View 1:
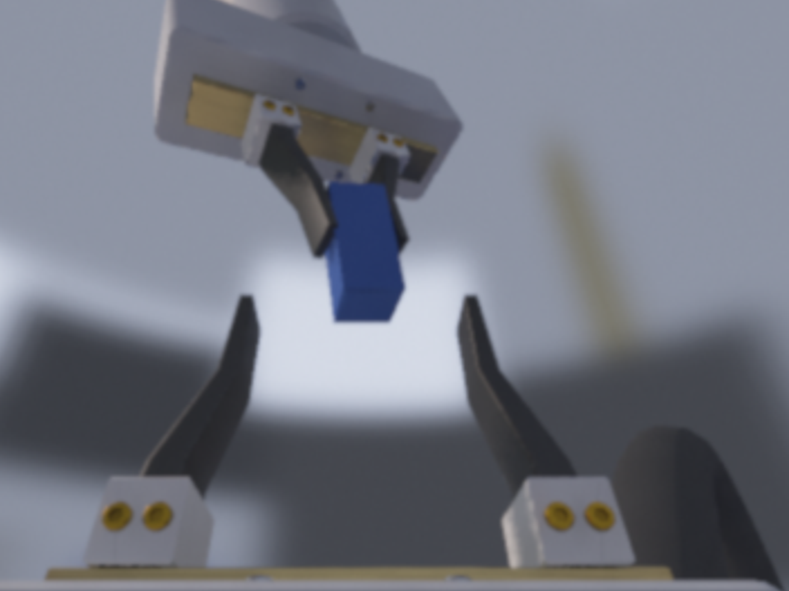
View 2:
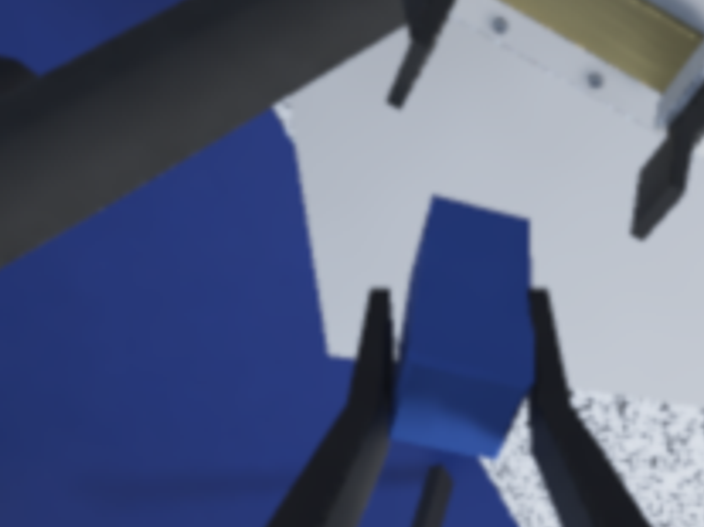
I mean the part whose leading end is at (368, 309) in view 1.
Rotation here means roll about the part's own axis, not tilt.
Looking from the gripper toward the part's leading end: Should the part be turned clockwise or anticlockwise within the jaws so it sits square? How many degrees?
anticlockwise, 14.7°
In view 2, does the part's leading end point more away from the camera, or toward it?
away
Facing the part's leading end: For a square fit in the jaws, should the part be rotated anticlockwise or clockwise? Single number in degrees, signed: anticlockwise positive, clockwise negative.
-14.7
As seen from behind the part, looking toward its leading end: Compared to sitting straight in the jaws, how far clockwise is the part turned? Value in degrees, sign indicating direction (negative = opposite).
14.7
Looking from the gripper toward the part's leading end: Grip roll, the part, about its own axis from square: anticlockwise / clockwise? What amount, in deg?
clockwise, 14.7°
